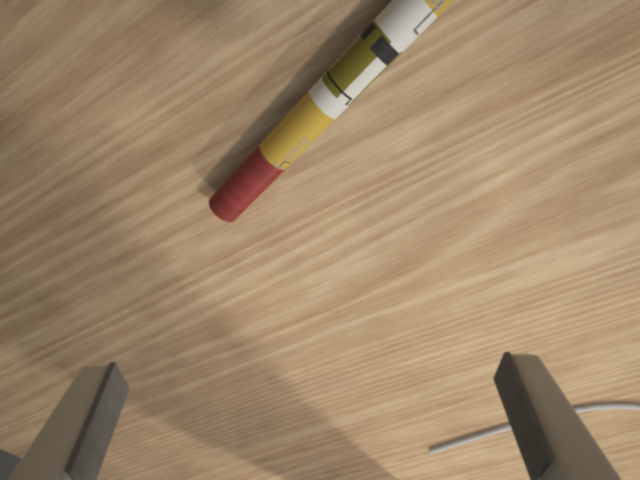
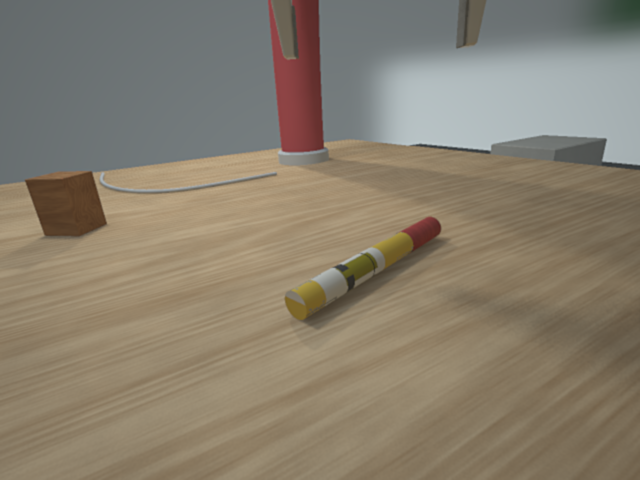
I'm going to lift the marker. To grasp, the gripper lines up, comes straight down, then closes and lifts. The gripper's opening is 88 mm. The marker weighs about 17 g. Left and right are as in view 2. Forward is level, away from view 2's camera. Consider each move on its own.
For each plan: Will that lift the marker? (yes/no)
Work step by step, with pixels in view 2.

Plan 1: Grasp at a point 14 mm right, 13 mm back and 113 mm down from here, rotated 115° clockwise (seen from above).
Open fingertips: (386, 282) and (416, 227)
Their height above the table: 12 mm
Way in: a finger hits the marker at (423, 221).
Answer: no

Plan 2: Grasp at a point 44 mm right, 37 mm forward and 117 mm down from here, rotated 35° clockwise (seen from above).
Open fingertips: (377, 220) and (493, 236)
Their height above the table: 7 mm
Way in: clear.
The fingers overlap it by 9 mm from their tips.
Width at the pads: 16 mm
Once gripped, the pads press on it about 5° from head-on.
Weight: about 17 g
Center of mass: (377, 258), 68 mm horizontally from the middle of where it's gripped
The pads can hold that.
Answer: yes

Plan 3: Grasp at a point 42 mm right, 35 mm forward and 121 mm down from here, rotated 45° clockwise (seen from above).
Open fingertips: (380, 222) and (487, 245)
Their height above the table: 4 mm
Way in: clear.
The fingers overlap it by 12 mm from their tips.
Width at the pads: 15 mm
Once gripped, the pads press on it head-on.
Weight: about 17 g
Center of mass: (377, 258), 67 mm horizontally from the middle of where it's gripped
The pads can hold that.
Answer: yes
